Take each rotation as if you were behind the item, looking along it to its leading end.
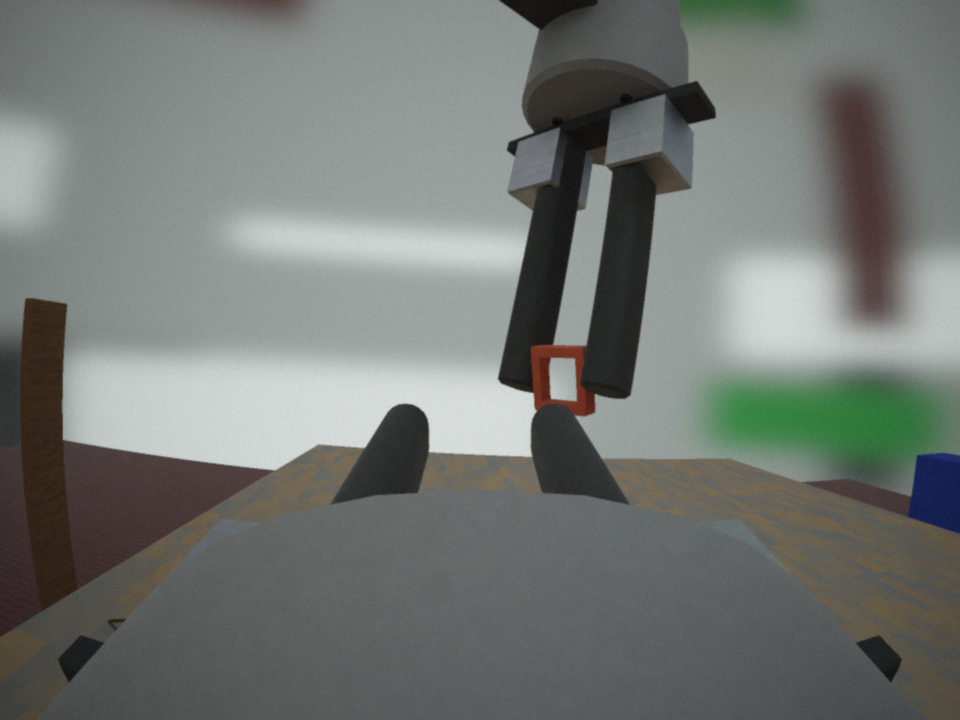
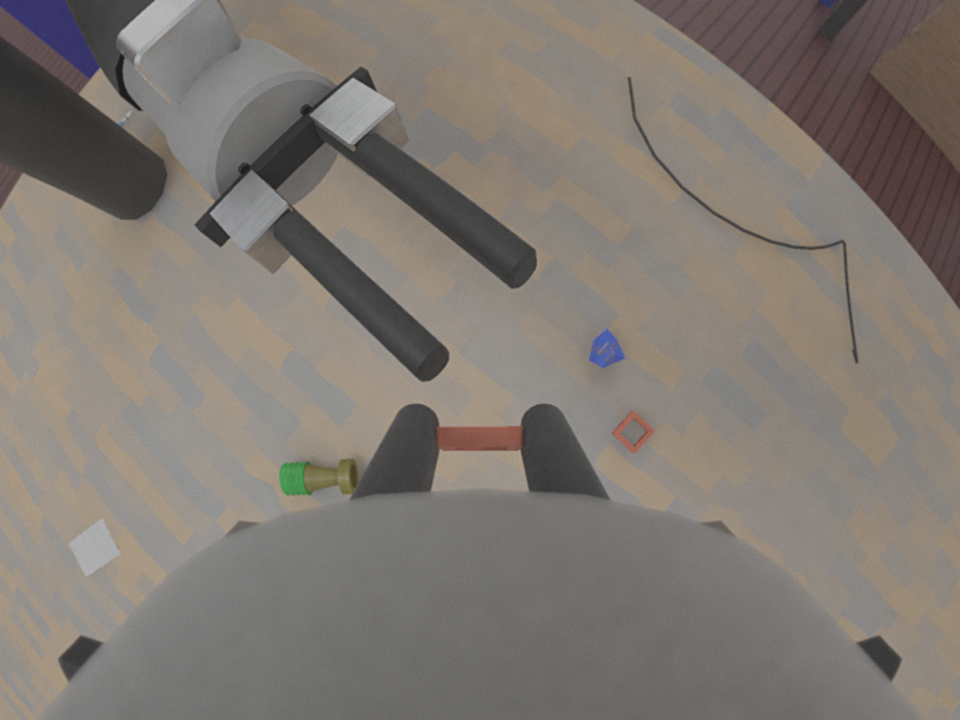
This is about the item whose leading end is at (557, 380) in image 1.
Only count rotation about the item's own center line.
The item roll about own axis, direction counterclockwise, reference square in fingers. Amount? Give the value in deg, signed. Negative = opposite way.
+1
